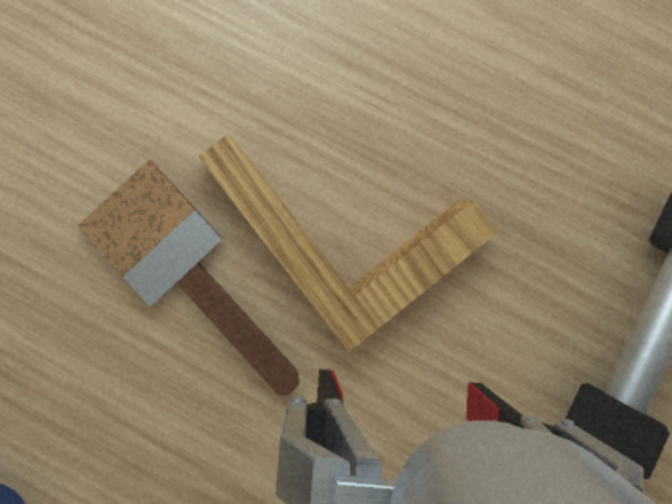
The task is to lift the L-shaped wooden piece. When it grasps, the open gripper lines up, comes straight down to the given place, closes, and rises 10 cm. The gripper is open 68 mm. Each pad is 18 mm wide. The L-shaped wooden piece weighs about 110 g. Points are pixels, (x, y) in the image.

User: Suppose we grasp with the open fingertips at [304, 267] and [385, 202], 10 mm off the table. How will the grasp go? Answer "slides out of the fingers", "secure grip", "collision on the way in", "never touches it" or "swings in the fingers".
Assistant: collision on the way in
